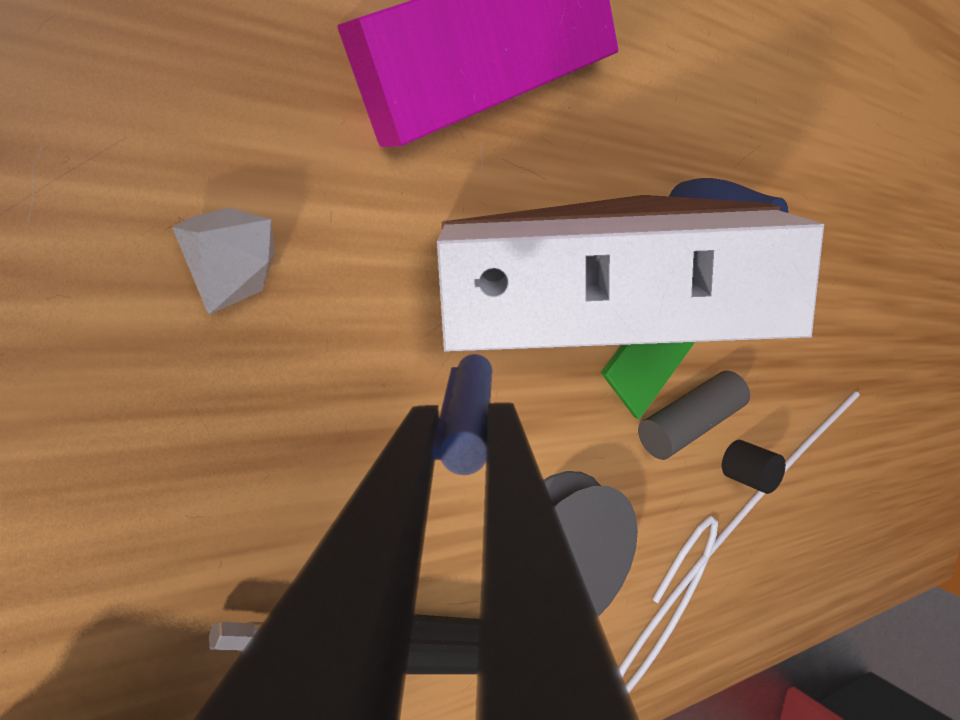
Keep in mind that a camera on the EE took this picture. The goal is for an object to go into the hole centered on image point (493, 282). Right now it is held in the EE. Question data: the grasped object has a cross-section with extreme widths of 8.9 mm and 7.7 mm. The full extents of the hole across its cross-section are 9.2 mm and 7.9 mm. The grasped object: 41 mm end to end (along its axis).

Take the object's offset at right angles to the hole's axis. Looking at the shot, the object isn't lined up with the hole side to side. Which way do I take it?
Right

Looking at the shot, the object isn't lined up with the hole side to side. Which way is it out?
Left

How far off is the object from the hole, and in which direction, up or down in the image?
10 mm down
